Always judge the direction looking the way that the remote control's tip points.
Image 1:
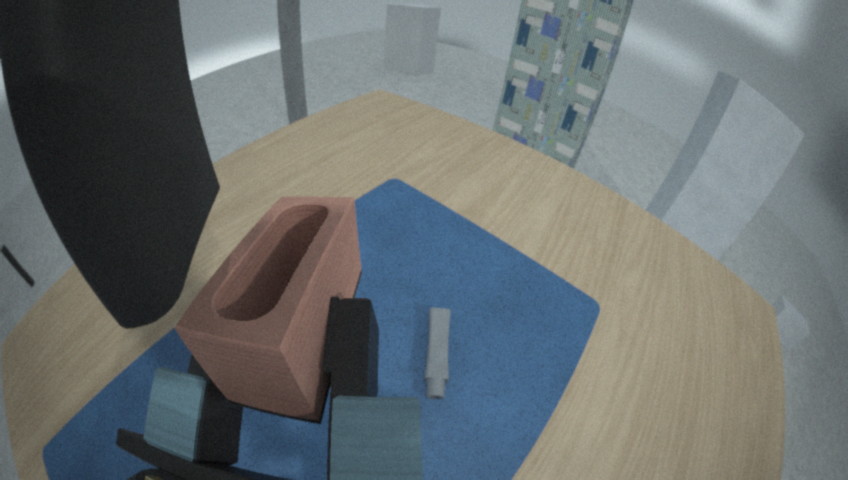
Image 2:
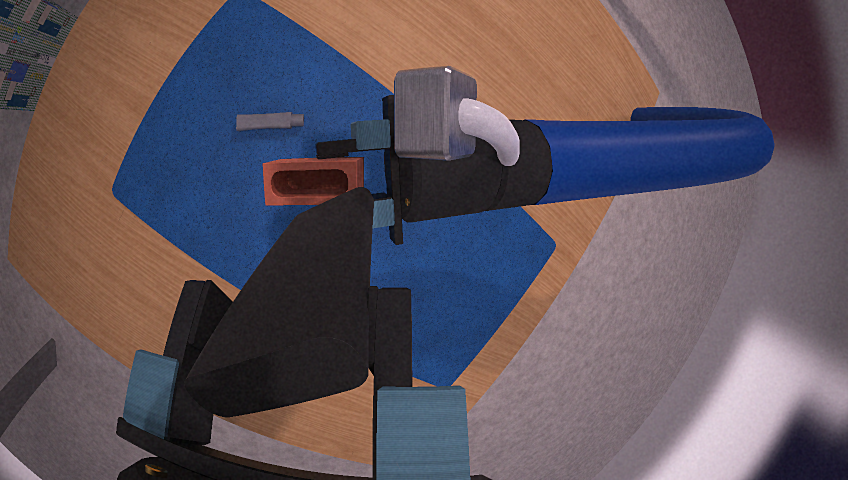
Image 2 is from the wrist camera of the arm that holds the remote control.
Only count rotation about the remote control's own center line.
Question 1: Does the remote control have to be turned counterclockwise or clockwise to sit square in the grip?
clockwise

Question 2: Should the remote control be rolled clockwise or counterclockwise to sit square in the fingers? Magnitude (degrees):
clockwise, 21°
